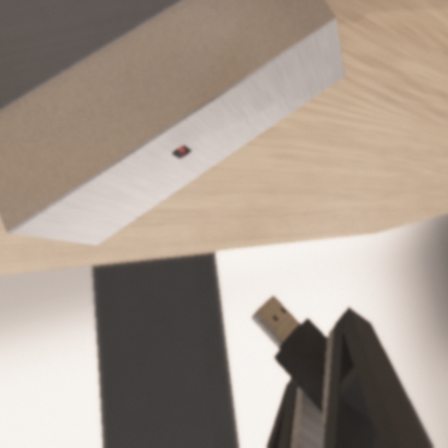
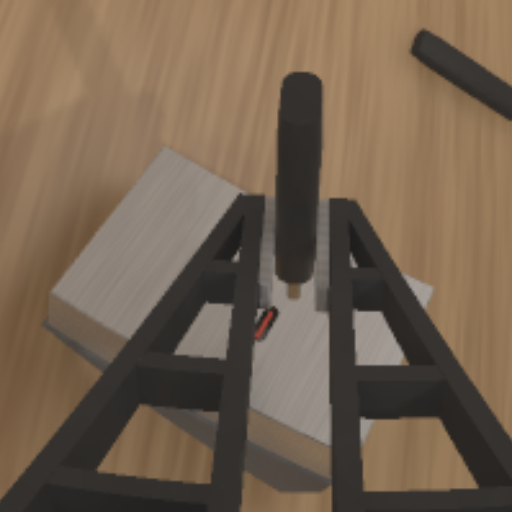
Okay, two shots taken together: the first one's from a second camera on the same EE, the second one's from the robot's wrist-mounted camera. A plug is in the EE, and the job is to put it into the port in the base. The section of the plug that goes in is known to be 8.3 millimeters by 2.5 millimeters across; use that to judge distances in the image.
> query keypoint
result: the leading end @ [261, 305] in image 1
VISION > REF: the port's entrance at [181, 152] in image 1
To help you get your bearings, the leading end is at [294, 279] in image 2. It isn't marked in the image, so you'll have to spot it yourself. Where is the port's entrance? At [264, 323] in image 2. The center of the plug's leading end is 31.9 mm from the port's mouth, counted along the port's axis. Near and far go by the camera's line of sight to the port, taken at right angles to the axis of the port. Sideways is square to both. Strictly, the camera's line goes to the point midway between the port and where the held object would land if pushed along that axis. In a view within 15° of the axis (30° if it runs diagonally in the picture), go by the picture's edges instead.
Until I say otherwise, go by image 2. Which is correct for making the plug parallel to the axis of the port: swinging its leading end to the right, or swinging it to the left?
Left

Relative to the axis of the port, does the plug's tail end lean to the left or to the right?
Left

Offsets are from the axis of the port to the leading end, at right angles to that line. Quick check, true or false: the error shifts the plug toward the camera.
True

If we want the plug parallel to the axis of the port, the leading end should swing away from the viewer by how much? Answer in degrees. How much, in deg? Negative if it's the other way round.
0

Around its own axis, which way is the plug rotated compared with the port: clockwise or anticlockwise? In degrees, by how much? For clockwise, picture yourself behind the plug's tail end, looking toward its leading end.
23 degrees anticlockwise

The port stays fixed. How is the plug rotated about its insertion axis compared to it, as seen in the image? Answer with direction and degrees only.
counterclockwise 23 degrees
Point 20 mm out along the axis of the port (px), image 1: [232, 244]
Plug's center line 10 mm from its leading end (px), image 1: [302, 349]
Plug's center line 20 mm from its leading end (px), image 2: [296, 215]
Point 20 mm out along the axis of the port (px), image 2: [287, 287]
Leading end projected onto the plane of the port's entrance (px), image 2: [256, 339]
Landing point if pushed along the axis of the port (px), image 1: [176, 149]

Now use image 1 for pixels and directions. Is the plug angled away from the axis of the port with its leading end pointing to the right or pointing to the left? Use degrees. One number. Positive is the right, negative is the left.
-13

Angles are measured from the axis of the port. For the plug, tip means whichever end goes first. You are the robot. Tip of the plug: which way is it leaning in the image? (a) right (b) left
b
